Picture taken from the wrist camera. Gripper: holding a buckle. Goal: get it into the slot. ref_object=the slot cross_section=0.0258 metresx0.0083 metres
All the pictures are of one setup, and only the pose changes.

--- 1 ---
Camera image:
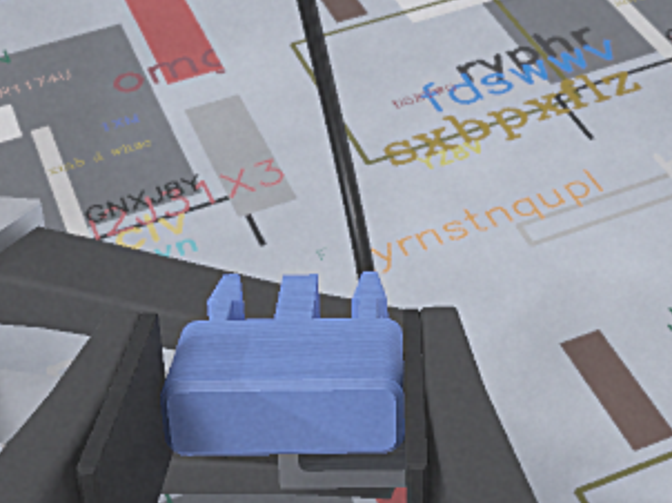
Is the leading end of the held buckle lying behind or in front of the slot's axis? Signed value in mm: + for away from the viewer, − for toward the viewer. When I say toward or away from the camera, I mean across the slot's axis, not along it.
-30.1
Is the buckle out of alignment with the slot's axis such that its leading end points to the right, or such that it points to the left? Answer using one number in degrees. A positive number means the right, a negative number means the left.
0
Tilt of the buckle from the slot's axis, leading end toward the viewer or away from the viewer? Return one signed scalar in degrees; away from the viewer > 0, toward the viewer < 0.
0
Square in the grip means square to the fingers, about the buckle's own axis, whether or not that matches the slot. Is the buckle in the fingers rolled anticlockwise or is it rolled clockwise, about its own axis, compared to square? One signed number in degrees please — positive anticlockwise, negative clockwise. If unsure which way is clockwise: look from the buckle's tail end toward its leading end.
0
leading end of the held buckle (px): [302, 296]
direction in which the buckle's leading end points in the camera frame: [0.01, -0.48, 0.88]
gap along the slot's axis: 8.1 mm

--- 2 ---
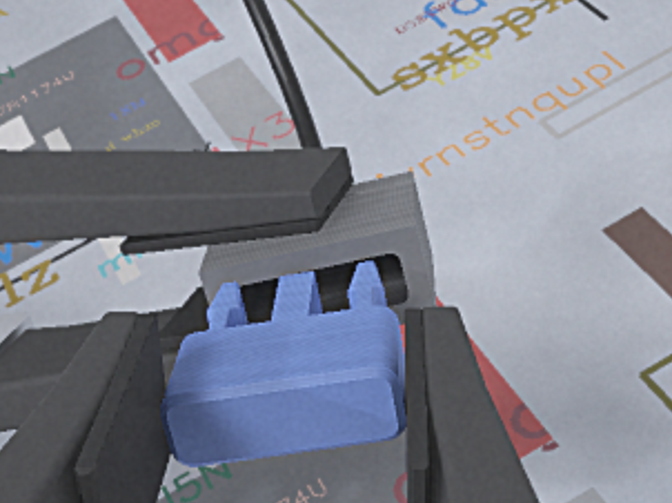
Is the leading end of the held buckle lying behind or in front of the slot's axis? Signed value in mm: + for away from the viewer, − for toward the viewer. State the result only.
-0.6
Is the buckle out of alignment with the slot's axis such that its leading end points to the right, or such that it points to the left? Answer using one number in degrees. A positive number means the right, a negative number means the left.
0
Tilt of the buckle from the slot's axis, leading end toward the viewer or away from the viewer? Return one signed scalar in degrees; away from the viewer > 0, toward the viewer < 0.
0
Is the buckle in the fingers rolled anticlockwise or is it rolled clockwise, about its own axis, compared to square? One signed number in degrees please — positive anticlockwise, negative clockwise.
+8
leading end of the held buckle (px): [302, 295]
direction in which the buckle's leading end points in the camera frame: [0.01, -0.48, 0.88]
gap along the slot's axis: 2.2 mm

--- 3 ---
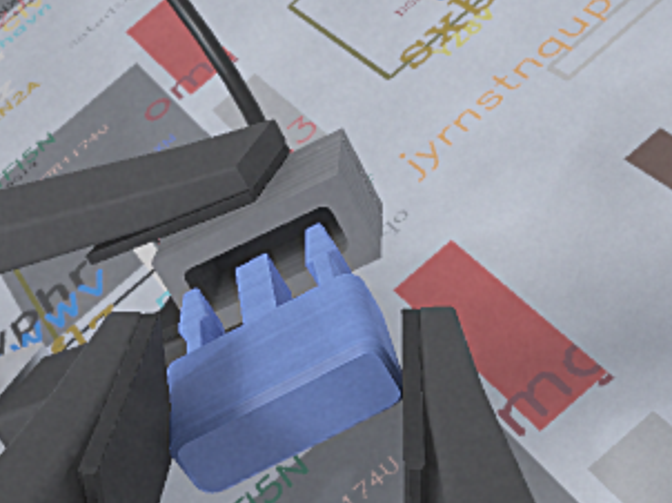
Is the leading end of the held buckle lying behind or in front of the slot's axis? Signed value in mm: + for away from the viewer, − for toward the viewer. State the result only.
-2.8
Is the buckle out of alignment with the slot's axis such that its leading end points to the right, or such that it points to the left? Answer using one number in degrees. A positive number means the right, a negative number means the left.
-11
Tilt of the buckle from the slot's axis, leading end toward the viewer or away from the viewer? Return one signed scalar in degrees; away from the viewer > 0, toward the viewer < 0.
-3
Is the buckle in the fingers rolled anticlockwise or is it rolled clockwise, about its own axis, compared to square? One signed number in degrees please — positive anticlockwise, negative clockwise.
+25
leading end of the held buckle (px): [263, 278]
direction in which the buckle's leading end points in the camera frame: [-0.17, -0.55, 0.82]
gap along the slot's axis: 12.6 mm

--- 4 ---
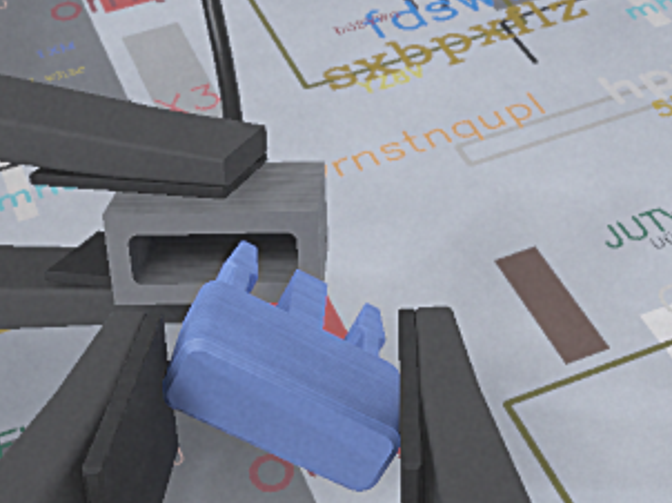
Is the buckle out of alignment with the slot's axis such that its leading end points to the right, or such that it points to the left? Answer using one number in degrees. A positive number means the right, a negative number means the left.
0
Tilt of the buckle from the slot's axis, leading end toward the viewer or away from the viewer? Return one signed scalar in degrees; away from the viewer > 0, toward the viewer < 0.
0
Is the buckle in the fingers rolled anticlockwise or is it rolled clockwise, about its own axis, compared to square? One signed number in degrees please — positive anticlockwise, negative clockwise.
-30
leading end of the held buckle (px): [301, 295]
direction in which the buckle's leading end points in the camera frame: [0.01, -0.48, 0.88]
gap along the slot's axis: 11.5 mm

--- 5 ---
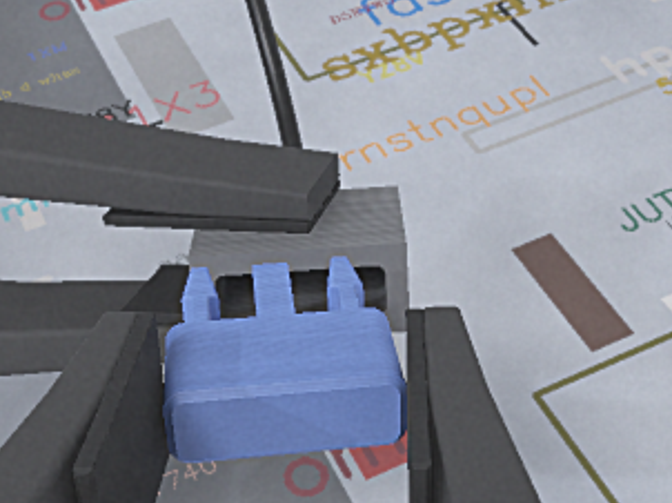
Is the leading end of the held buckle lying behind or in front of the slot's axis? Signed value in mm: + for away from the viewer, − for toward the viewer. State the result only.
-4.5
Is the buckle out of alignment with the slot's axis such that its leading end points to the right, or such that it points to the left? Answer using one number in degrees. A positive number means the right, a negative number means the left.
-6
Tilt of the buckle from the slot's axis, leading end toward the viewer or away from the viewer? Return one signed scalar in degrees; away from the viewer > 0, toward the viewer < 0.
-2
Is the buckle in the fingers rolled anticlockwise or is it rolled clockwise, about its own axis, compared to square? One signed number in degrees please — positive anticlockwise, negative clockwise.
0
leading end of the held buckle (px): [271, 285]
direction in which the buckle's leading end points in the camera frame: [-0.13, -0.53, 0.84]
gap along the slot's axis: 6.5 mm

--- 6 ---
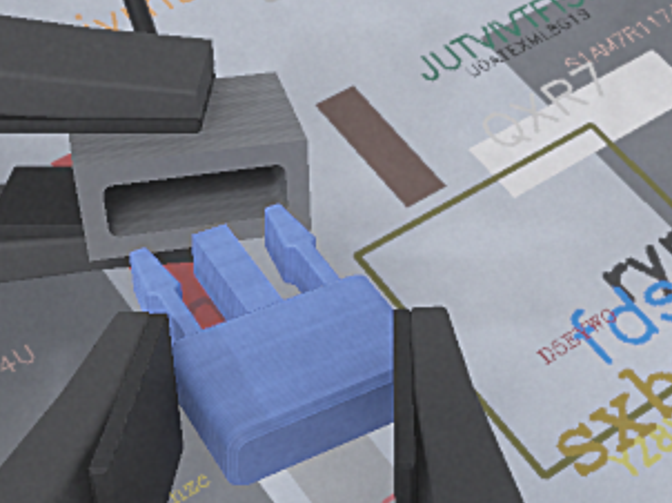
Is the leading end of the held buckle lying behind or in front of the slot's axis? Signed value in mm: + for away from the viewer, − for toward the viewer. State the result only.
+2.1
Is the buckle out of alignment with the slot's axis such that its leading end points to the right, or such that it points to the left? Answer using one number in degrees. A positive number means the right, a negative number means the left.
-15
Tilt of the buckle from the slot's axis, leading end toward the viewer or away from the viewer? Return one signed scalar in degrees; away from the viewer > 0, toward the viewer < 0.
-14
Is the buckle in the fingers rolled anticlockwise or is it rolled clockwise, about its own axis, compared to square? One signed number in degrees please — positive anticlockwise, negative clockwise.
-7
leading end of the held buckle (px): [208, 247]
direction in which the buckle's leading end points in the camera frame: [-0.52, -0.66, 0.54]
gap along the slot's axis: 9.3 mm

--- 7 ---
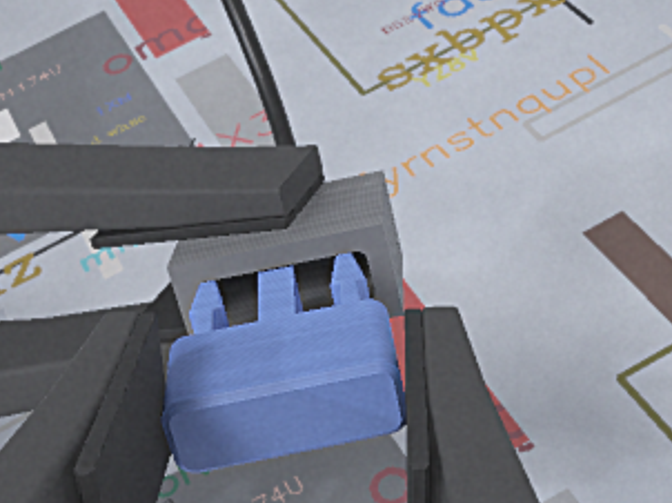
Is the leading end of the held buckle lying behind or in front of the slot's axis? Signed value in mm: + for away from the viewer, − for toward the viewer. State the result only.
-1.7
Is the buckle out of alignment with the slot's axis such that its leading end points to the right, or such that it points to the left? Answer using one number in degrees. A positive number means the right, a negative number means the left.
-6
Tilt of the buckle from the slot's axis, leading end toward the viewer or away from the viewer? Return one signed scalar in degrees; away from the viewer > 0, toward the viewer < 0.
0
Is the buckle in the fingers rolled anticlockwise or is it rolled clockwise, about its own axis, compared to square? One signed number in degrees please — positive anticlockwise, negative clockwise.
+9
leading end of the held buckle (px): [280, 290]
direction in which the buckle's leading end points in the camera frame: [-0.09, -0.50, 0.86]
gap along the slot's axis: 3.7 mm
